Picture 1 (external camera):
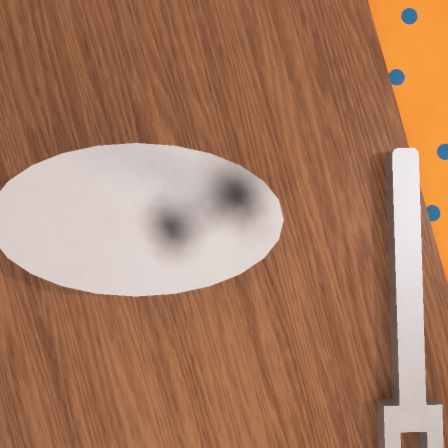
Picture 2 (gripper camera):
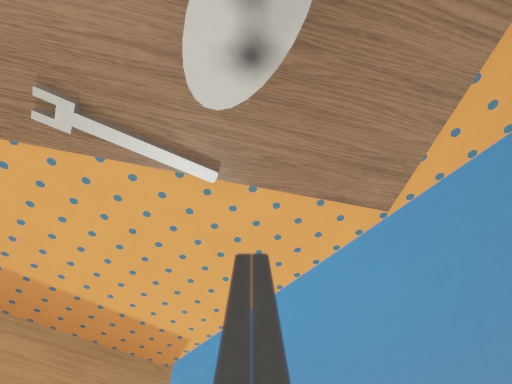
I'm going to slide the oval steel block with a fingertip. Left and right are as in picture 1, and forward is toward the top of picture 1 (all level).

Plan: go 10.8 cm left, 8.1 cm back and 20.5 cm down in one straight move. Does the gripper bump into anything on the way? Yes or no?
Yes
